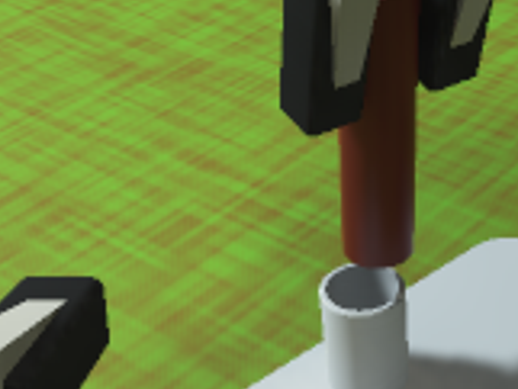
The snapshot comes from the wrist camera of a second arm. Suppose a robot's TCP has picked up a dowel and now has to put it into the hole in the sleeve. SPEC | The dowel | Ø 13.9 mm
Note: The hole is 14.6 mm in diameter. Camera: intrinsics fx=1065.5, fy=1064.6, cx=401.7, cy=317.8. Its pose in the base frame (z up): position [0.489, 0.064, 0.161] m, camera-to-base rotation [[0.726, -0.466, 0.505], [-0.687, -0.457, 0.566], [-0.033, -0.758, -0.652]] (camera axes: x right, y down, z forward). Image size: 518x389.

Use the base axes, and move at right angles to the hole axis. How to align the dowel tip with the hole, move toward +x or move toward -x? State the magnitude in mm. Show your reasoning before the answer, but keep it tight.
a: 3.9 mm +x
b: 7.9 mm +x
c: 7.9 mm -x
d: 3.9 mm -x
Move to the right ≈ -3.6 mm, along [0.77, -0.64, 0.00]
Move further from the camera ≈ -1.8 mm, along [0.64, 0.77, 0.00]
x: -3.6 × 0.77 + -1.8 × 0.64 = -3.9 mm
Final answer: d

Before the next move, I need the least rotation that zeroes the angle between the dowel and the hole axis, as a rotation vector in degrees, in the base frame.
[-2, -2, 0]

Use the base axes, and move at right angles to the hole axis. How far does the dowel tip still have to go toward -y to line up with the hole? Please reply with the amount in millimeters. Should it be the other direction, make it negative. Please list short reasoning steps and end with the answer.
Move to the right ≈ -3.6 mm, along [0.77, -0.64, 0.00]
Move further from the camera ≈ -1.8 mm, along [0.64, 0.77, 0.00]
y: -3.6 × -0.64 + -1.8 × 0.77 = 0.9 mm
Final answer: -0.9

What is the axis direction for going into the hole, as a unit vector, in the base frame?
[0.00, 0.00, -1.00]

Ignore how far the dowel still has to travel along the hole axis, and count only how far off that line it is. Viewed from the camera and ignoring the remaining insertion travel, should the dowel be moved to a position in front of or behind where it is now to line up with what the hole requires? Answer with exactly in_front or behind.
in_front

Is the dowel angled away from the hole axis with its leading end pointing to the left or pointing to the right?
Left

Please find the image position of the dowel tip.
(378, 246)

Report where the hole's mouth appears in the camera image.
(362, 287)

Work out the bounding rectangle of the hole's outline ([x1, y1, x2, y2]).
[325, 264, 398, 310]

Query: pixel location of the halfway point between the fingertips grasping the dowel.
(381, 90)

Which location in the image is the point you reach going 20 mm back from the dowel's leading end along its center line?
(377, 158)

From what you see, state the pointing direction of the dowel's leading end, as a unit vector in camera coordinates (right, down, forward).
[-0.01, 0.75, 0.66]

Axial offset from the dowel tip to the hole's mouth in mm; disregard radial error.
8.3 mm

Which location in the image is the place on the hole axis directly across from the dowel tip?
(359, 253)

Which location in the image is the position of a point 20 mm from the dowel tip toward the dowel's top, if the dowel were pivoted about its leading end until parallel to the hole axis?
(372, 158)

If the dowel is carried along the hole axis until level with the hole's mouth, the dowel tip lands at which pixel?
(380, 280)
